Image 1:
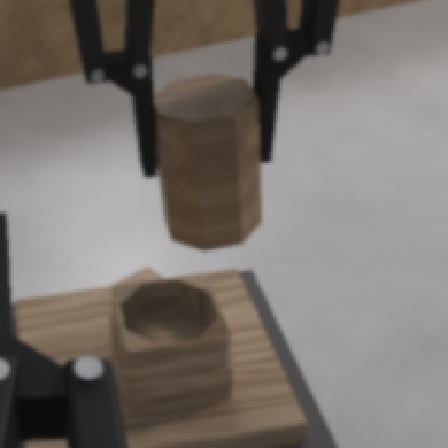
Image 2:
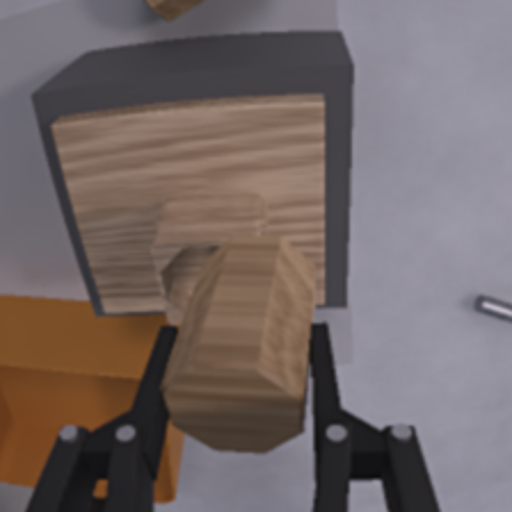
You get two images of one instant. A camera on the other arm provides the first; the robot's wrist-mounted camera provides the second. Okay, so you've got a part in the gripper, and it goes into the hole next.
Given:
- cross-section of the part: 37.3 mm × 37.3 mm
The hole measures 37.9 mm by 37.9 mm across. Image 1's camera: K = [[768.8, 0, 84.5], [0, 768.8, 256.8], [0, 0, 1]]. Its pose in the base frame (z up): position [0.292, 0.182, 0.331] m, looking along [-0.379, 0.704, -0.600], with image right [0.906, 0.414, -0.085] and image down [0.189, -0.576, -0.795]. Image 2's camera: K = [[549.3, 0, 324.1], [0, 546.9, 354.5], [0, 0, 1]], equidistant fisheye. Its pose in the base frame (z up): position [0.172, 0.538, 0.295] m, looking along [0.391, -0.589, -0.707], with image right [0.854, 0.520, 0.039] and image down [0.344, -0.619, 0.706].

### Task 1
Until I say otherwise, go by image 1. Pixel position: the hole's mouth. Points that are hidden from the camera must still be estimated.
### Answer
(168, 310)
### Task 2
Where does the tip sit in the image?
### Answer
(212, 223)
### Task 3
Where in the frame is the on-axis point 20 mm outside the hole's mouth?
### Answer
(167, 272)
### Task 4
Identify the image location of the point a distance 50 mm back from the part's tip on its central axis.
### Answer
(203, 115)
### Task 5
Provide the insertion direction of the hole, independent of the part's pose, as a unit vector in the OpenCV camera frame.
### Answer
[0.09, 0.80, 0.60]
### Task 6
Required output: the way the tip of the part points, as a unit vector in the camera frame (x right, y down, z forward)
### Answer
[0.17, 0.78, 0.60]
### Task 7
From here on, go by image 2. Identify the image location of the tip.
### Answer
(260, 280)
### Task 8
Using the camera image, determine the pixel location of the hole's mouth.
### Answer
(209, 285)
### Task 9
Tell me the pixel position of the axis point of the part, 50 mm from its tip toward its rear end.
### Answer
(237, 392)
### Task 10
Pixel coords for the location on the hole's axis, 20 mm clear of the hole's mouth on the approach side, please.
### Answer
(203, 318)
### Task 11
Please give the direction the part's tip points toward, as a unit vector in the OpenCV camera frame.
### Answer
[0.04, -0.71, 0.71]
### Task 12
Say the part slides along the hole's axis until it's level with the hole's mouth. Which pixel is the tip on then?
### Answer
(264, 239)
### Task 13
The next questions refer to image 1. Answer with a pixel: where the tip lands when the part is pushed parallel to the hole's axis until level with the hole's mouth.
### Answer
(211, 271)
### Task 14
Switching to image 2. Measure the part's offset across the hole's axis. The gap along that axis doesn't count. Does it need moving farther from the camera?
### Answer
Yes.
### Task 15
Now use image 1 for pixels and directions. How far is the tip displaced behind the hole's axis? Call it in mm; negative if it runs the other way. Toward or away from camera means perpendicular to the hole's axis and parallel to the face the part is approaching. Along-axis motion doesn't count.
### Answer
+25.5
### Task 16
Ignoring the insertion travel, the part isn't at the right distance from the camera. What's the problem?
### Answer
It's too far from the camera.
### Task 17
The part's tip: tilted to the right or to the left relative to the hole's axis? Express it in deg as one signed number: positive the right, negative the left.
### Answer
+5
